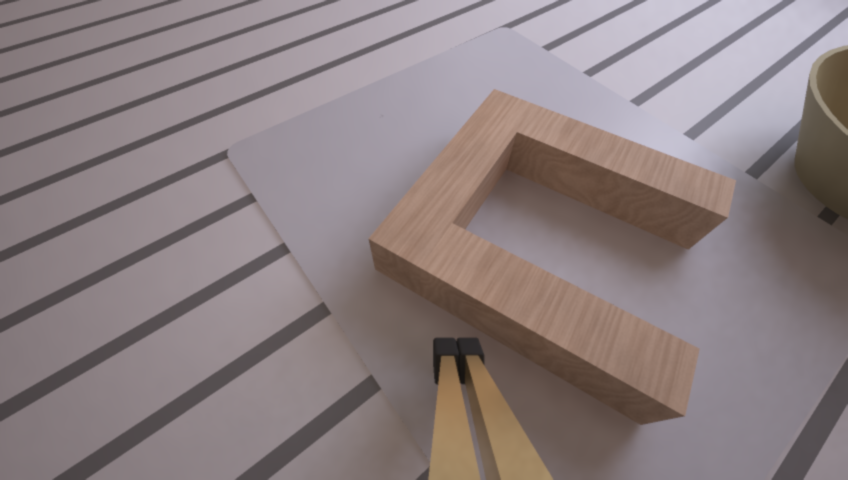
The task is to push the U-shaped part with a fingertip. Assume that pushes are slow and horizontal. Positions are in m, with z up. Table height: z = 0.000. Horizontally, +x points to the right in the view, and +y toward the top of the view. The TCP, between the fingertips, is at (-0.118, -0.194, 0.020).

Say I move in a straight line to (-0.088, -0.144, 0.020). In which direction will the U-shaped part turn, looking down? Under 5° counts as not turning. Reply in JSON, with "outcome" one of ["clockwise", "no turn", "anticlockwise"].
{"outcome": "no turn"}
